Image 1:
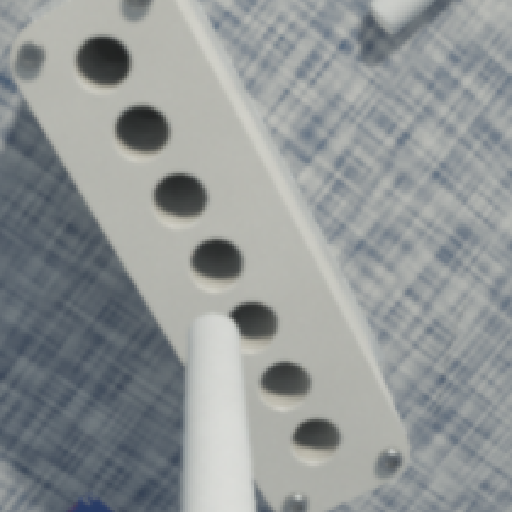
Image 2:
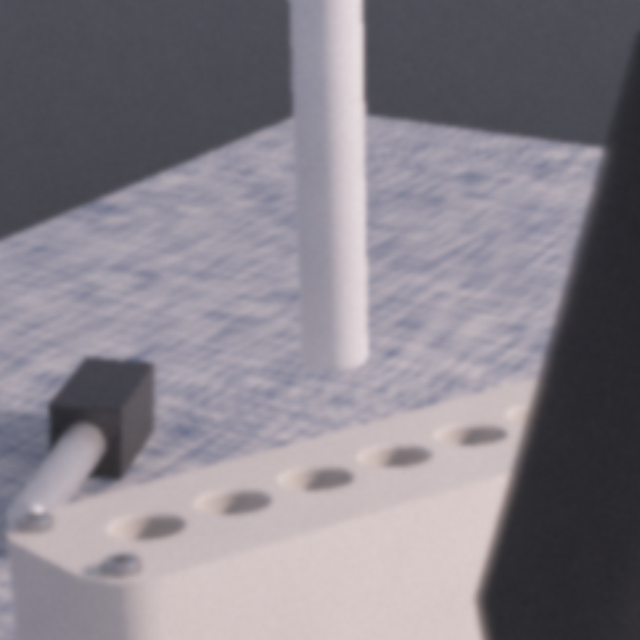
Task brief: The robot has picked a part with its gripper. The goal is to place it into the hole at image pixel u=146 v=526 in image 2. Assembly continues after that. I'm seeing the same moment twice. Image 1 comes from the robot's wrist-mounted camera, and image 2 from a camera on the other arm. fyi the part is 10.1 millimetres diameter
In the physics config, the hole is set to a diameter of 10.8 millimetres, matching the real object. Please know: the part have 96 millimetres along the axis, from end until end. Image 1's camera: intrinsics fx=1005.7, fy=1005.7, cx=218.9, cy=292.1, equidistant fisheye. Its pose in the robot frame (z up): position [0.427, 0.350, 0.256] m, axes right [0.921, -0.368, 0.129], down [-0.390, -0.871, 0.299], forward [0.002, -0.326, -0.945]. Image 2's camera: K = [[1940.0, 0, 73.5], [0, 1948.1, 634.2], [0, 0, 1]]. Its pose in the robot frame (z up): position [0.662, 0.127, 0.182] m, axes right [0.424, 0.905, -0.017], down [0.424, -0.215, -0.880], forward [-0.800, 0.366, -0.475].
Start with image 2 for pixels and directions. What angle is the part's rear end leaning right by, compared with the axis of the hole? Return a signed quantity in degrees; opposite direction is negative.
0
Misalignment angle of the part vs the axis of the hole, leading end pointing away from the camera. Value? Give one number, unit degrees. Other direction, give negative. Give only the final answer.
-1
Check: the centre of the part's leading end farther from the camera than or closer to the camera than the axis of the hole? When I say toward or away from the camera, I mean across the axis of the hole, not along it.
Farther
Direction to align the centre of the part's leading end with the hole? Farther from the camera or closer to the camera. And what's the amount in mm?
26.7 mm closer
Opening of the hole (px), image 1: [316, 441]
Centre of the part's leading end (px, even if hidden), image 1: [213, 336]
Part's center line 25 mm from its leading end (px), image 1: [214, 393]
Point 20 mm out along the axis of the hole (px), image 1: [327, 488]
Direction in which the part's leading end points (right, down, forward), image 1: [-0.02, -0.35, 0.94]
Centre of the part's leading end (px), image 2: [334, 363]
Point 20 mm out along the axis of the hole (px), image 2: [137, 392]
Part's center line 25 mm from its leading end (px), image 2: [330, 198]
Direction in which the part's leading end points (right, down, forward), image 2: [0.07, 0.92, 0.37]
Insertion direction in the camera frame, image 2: [0.08, 0.92, 0.39]
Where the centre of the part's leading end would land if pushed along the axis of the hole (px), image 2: [336, 458]
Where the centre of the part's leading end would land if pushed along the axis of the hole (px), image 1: [211, 306]
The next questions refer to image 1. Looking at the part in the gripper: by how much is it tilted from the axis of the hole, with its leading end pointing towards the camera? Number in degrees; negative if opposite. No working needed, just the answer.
0
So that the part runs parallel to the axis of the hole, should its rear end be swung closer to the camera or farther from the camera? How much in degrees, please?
0 degrees
